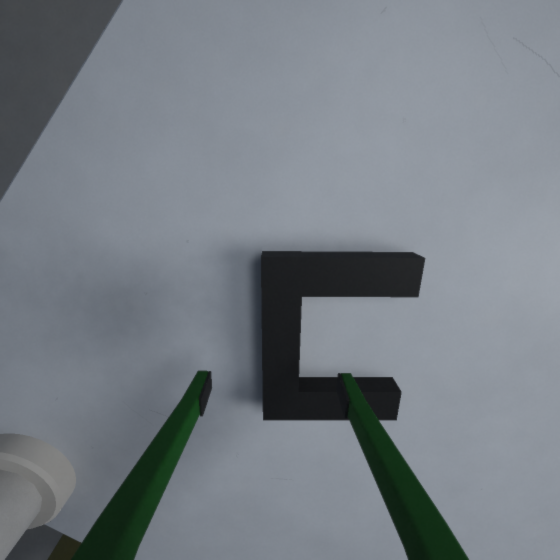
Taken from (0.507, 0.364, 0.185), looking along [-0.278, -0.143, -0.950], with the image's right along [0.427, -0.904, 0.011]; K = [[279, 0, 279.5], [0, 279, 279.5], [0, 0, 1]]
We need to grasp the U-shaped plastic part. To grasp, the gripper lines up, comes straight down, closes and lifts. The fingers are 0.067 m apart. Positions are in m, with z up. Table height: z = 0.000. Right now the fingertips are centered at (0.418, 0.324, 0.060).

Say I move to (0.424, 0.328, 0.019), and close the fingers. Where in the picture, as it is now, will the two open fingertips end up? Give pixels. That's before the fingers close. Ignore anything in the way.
(221, 329) and (322, 331)

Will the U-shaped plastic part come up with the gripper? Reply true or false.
false

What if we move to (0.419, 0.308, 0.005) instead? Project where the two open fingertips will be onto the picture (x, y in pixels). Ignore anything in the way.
(249, 335) and (340, 337)

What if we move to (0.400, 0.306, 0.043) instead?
(233, 393) and (341, 395)

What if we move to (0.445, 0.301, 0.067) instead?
(271, 363) and (405, 365)
